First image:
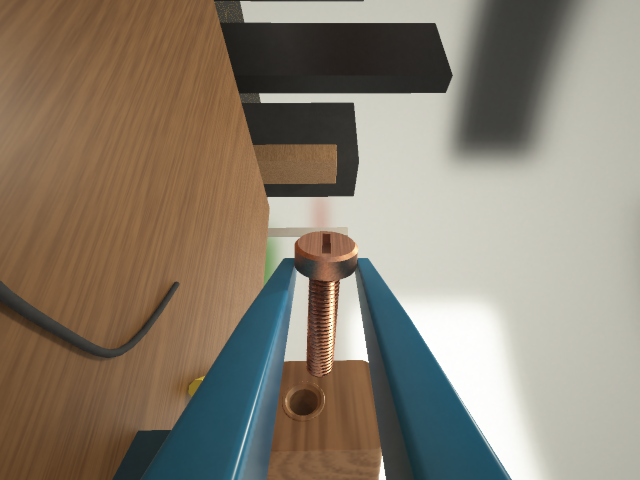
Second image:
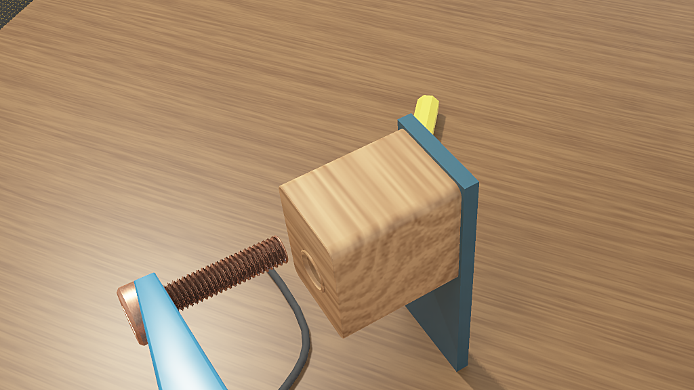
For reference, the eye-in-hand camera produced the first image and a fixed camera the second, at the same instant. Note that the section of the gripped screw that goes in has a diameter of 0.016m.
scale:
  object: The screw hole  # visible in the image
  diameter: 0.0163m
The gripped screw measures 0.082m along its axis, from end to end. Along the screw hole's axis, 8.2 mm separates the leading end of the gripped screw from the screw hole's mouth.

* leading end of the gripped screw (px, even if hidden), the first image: [319, 367]
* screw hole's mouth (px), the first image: [303, 399]
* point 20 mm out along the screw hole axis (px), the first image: [302, 374]
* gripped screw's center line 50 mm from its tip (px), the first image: [323, 298]
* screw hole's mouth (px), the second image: [311, 271]
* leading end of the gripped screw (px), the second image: [281, 248]
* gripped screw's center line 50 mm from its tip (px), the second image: [190, 289]
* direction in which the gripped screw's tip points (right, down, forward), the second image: [0.87, -0.38, 0.32]
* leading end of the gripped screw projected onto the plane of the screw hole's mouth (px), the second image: [295, 241]
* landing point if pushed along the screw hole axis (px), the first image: [319, 376]
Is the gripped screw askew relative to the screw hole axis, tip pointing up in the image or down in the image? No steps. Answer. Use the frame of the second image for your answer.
down
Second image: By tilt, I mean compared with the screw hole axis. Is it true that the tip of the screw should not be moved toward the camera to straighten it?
No
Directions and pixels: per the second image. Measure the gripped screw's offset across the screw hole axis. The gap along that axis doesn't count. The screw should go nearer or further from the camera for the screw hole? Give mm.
Nearer, 2 mm.
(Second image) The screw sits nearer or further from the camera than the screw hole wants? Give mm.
Further, 2 mm.
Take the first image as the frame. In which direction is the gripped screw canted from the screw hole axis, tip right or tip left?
left
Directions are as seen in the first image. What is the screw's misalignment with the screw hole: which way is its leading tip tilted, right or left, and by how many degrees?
Left, 3 degrees
